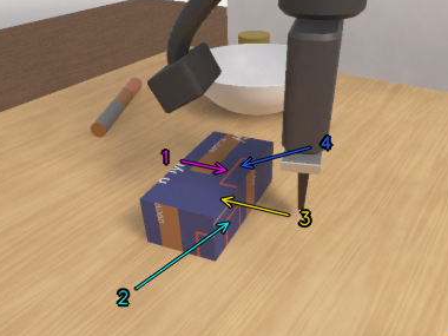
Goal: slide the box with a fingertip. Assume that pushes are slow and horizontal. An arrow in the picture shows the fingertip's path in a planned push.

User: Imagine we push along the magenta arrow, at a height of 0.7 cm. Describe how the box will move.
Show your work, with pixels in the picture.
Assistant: The push goes from [181, 161] to [225, 170].
In the picture, it goes mostly right.
The center of mass is at [214, 188]. Projected to the push's height, it's at [215, 200].
The push's line passes above the center of mass.
Pushing right, above the center of mass, turns it clockwise.
Answer: It slides, and turns clockwise by about 15° (seen from above).
